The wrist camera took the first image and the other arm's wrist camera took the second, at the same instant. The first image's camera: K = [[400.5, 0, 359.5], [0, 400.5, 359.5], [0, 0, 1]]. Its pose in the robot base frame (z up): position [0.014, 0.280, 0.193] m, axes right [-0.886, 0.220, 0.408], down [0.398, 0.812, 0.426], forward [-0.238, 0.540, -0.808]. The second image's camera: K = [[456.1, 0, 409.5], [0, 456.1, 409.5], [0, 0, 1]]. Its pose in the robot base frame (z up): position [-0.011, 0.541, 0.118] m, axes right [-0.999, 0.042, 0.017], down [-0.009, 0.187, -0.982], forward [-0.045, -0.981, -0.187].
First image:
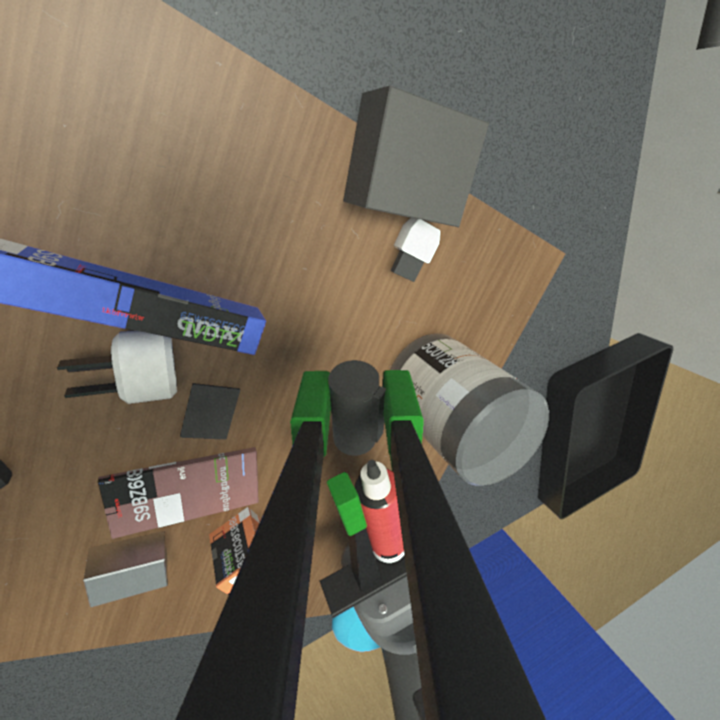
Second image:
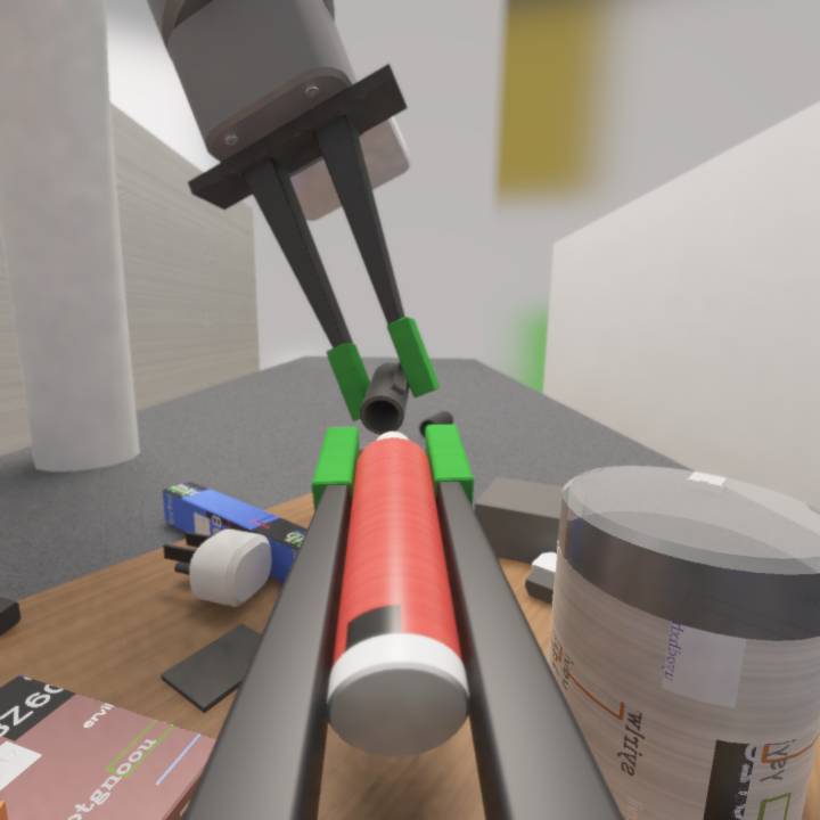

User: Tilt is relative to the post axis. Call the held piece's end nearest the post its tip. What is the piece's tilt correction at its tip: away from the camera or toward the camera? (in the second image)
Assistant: The tip needs 3° toward the camera.
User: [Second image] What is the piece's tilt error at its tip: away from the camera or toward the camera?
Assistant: The tip is off by 3° away from the camera.
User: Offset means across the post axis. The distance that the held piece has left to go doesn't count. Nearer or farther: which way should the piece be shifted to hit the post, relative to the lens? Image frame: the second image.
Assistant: Nearer
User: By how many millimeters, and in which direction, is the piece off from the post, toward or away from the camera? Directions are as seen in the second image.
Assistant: 1.9 mm away from the camera
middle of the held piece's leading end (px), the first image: (355, 436)
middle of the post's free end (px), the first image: (371, 463)
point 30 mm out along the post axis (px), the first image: (362, 419)
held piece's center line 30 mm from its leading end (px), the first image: (354, 383)
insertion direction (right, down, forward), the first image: [0.13, 0.69, 0.71]
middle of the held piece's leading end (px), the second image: (381, 416)
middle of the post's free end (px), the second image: (392, 436)
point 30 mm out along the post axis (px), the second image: (391, 399)
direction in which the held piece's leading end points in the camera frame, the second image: [-0.07, 0.45, -0.89]
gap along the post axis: 19.5 mm
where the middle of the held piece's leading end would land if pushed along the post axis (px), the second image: (381, 441)
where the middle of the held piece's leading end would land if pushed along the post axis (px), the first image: (361, 463)
